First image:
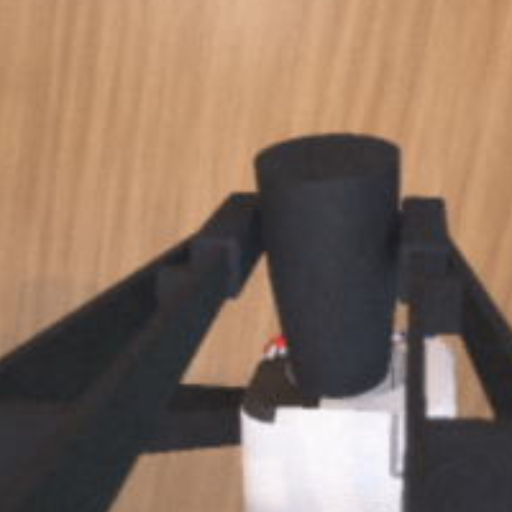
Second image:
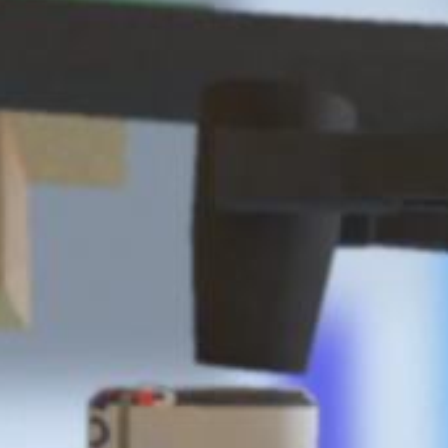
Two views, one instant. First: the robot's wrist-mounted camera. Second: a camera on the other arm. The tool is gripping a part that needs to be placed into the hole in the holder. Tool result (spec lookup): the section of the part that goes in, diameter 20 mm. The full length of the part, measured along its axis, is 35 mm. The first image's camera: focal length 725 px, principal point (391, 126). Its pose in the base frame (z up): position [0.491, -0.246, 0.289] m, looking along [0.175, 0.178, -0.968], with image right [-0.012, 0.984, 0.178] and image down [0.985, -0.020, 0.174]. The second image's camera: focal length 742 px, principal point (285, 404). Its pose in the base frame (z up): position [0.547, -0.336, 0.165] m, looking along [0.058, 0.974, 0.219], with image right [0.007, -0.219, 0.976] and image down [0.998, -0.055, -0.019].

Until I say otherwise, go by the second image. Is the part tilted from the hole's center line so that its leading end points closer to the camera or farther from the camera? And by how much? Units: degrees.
3° farther
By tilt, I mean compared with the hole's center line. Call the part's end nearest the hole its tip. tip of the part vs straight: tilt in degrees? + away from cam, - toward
+3°
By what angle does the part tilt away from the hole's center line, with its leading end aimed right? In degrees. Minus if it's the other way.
-5
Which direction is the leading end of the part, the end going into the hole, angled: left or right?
left
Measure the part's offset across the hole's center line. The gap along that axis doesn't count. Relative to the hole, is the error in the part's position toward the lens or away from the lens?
Toward the lens
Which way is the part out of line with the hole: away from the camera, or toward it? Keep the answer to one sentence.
It is out of line toward the camera.
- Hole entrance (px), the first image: (349, 364)
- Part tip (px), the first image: (341, 367)
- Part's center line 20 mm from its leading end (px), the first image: (333, 251)
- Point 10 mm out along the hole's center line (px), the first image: (350, 308)
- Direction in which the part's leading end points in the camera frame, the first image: [0.04, 0.96, 0.28]
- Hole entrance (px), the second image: (209, 388)
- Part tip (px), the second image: (250, 368)
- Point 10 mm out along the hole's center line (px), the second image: (210, 316)
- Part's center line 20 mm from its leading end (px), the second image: (265, 222)
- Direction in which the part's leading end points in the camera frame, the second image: [-0.11, 0.99, 0.10]
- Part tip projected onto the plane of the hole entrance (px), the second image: (250, 389)
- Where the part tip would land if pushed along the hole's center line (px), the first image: (340, 383)
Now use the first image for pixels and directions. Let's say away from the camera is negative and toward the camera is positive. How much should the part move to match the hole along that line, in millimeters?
-6 mm
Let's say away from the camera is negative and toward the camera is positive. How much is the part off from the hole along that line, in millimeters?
+6 mm
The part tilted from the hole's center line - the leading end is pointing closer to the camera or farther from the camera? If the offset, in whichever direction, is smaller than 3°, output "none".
Farther
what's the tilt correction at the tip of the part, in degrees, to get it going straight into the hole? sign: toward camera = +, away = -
+5°
